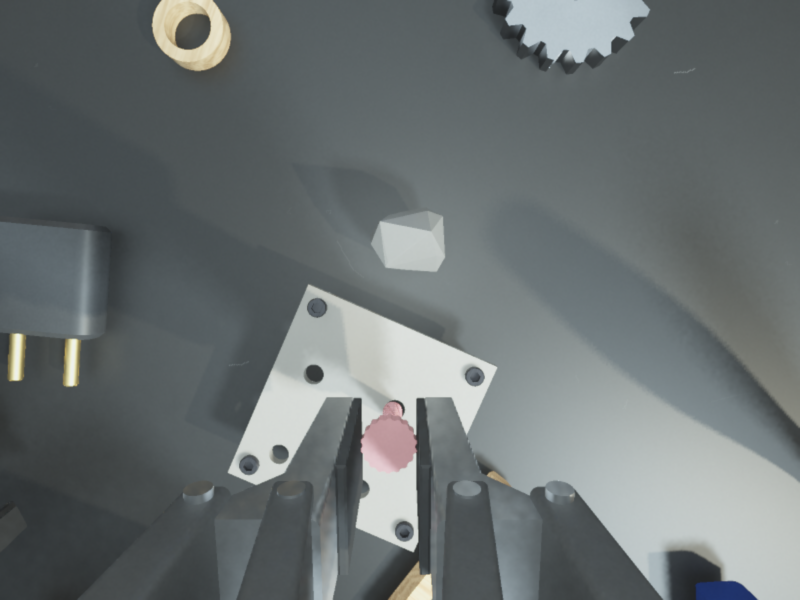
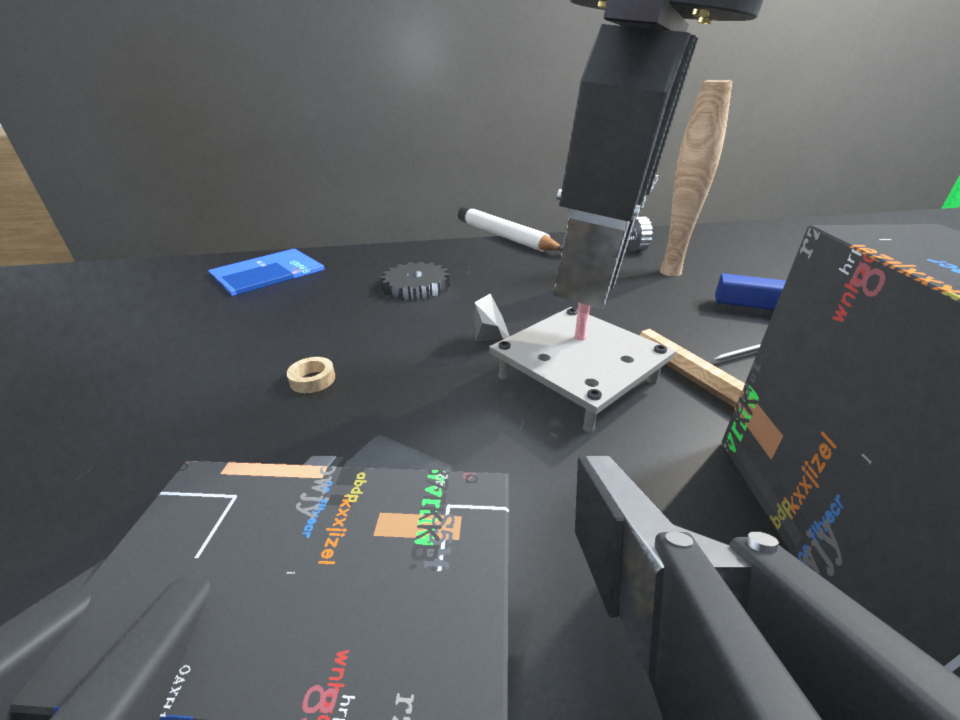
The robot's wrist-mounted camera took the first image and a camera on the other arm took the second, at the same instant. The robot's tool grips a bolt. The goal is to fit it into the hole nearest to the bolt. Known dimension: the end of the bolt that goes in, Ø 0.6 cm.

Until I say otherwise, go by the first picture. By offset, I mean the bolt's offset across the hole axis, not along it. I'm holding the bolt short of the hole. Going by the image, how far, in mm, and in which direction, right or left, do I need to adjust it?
1 mm, right

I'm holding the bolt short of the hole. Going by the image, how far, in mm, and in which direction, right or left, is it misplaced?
1 mm, left

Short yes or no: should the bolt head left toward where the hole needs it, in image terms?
No
